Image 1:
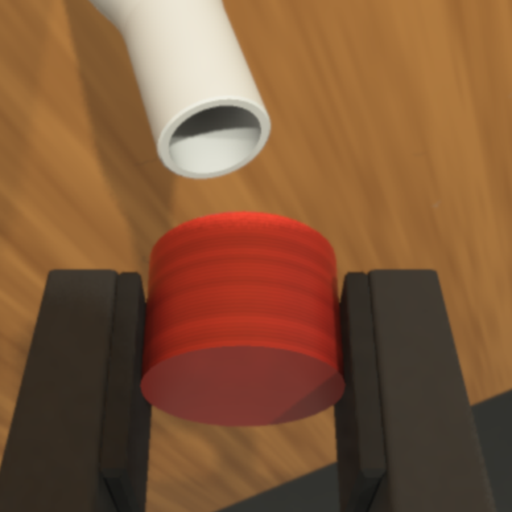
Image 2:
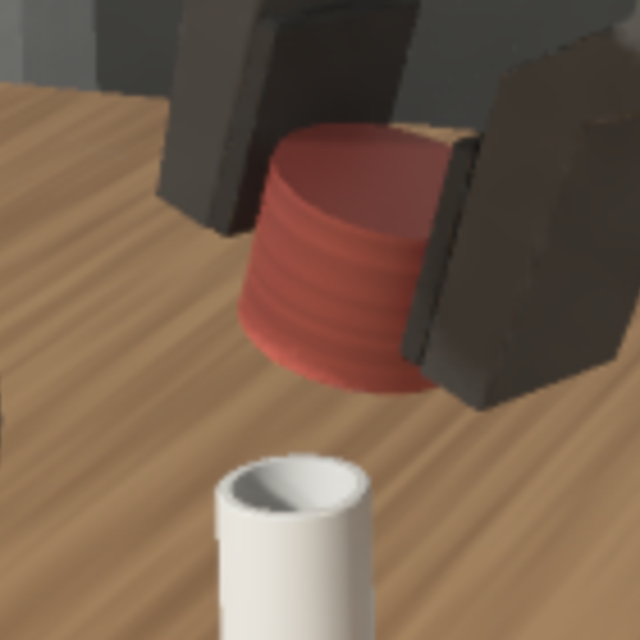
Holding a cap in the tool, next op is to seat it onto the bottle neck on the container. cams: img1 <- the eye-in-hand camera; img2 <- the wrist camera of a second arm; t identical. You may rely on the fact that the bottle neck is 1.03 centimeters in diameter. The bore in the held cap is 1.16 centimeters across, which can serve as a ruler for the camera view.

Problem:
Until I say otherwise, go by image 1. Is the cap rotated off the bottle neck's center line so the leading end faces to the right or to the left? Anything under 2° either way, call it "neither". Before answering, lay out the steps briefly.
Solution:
Leading end at (242, 261)
10 mm back along its center line: (242, 368)
If it were straight, that would be at (276, 361)
The difference has a component of 34.7 px to the left
At about 12.44 px/mm, that's 34.7 / 12.44 = 2.8 mm
Its rear end leans asin(2.8 / 10) = 16° that way, so its leading end points to the right
Final answer: right
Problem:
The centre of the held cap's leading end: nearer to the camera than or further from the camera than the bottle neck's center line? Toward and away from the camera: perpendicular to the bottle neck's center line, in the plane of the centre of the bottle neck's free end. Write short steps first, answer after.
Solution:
Image 1: leading end at (242, 261), bottle neck at (215, 140)
Image 2: leading end at (354, 332), bottle neck at (294, 485)
Let g be the gap along the axis, d the offset away from image 1's camera, and s the offset to the right in image 1
s ≈ -1.2 mm
In image 1 it looks 10.7 mm out along the axis: 0.76 g + 0.66 d + 0.01 s = 10.7
In image 2 it looks 4.4 mm across the axis (right is positive): 0.57 d - 0.82 s = 4.4
Solving: g = 8.9 mm, d = 6.0 mm
Final answer: further
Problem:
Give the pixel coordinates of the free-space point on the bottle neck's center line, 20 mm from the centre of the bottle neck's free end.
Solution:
(283, 333)
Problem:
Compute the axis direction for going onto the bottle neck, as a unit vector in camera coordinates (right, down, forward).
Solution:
[-0.27, -0.75, 0.60]
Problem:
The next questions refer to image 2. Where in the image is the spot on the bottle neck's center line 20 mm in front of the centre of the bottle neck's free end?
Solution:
(285, 200)
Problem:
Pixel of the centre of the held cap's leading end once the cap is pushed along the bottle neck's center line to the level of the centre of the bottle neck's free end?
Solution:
(357, 456)
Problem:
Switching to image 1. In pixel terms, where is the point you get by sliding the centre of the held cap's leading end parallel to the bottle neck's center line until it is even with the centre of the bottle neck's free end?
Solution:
(216, 184)
